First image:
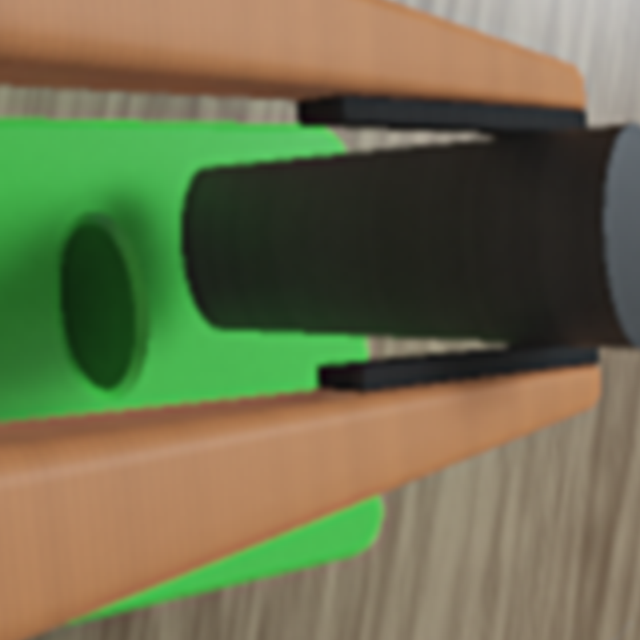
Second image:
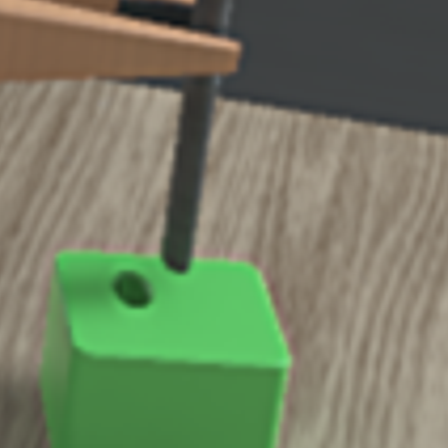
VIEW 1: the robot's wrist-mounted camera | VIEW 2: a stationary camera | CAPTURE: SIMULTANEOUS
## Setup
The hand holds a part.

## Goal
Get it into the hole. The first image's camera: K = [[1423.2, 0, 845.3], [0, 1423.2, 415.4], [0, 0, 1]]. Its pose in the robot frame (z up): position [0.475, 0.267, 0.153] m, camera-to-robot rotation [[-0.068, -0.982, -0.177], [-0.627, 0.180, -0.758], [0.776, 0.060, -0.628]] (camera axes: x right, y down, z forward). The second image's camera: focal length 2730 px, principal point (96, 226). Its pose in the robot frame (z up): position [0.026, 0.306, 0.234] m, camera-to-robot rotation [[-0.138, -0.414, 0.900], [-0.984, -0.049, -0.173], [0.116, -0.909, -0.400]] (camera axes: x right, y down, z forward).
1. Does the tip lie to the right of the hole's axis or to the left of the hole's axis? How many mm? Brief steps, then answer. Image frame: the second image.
Tip at (176, 257), hole at (132, 289)
Gap along the axis ≈ 4.8 mm
Pushed straight in, it lands at (172, 281)
Its miss has a component of 38.6 px right
Scale that way ≈ 5.47 px/mm
Offset = 38.6 / 5.47 = 7.1 mm
=> Right, 7.1 mm
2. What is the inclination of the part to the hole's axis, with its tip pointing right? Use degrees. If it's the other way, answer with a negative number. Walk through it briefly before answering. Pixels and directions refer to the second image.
Tip at (176, 257)
30 mm back along its center line: (197, 106)
If it were straight, that would be at (197, 106)
The difference has a component of 0.0 px left
At about 5.6 px/mm, that's 0.0 / 5.6 = 0.0 mm
Its tail end leans asin(0.0 / 30) = 0° that way
=> 0
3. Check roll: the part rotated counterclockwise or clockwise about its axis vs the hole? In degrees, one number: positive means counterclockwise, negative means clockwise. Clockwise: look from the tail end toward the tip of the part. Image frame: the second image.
-1
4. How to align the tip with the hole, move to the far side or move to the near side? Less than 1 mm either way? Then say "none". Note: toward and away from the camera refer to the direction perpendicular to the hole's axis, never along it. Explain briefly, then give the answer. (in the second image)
The second image: tip at (176, 257), hole at (132, 289)
The first image: tip at (213, 249), hole at (102, 307)
Let g be the gap along the axis, d the offset away from the second image's camera, and s the offset to the right in the second image
s ≈ 7.0 mm
In the second image it looks 6.8 mm out along the axis: 0.91 g + 0.42 d = 6.8
In the first image it looks -5.3 mm across the axis (down is positive): -1.0 d + 0.07 s = -5.3
Solving: g = 4.8 mm, d = 5.8 mm
=> Near side
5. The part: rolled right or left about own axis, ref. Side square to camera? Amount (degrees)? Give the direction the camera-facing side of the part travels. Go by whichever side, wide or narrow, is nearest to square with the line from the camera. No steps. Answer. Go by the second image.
Right, 9°
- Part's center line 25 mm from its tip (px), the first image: (375, 244)
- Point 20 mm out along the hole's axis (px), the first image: (218, 310)
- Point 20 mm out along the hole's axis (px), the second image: (146, 188)
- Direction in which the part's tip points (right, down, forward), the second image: [-0.12, 0.91, 0.40]
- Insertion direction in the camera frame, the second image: [-0.12, 0.91, 0.40]
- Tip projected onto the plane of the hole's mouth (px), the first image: (187, 249)
